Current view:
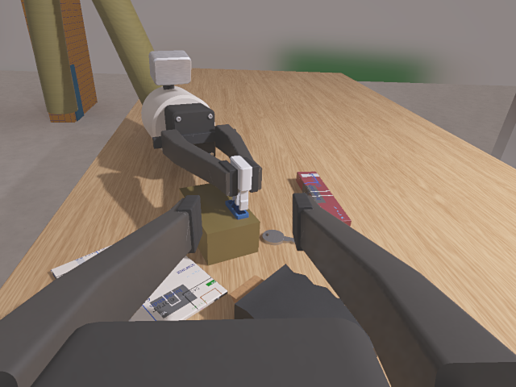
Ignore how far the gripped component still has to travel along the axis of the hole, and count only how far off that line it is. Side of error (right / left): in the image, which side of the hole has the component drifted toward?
Right
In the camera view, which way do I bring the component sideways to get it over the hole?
To the left
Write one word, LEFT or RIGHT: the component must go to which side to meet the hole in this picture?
LEFT
